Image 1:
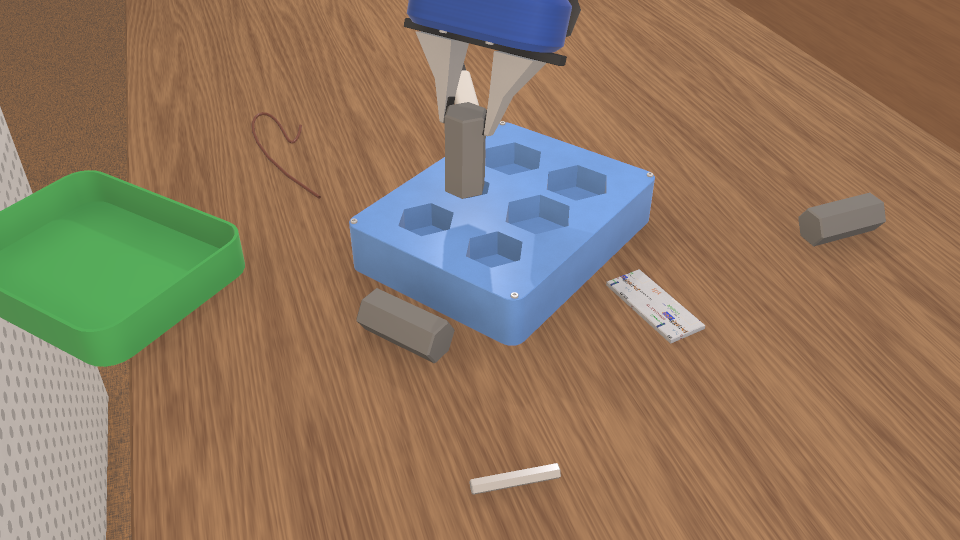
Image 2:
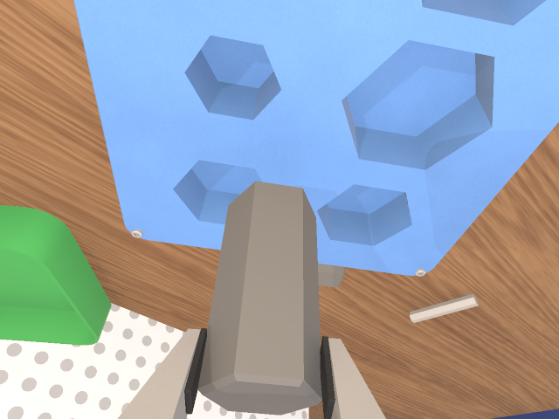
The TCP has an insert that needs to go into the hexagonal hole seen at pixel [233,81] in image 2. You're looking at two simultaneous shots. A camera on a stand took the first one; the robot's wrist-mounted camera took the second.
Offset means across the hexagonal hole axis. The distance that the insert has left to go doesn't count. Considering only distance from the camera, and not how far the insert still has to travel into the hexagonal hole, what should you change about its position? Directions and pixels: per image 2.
Move it closer to the camera

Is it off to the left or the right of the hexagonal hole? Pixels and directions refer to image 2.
right

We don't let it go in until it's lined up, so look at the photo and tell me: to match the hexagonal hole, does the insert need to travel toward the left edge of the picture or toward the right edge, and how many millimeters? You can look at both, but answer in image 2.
Toward the left edge, 18.6 mm
